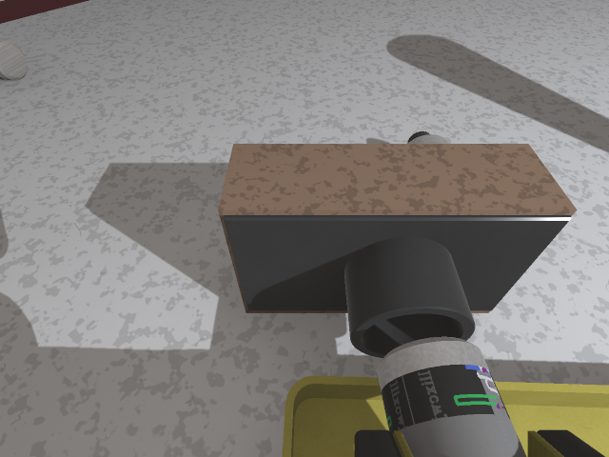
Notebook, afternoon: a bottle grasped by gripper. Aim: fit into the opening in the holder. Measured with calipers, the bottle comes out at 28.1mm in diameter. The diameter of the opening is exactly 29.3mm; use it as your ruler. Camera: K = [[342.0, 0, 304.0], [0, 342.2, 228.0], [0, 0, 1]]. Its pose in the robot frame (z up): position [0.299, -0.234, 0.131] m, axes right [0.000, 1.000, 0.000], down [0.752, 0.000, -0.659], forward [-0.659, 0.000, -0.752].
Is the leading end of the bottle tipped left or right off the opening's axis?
Left
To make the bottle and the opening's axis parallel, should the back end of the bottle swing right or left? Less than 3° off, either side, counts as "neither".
Left
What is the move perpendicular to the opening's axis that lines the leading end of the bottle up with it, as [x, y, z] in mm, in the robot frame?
[0.0, -2.6, -1.0]
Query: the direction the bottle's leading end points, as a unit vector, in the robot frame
[-1.00, -0.07, -0.04]
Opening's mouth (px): [411, 337]
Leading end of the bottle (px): [425, 356]
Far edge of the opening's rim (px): [415, 355]
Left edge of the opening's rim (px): [362, 343]
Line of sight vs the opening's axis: 67°
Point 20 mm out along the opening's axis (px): [427, 412]
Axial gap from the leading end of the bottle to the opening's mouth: 6.0 mm
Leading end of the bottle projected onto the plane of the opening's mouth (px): [420, 335]
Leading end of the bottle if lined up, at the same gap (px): [415, 357]
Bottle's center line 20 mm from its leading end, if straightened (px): [444, 439]
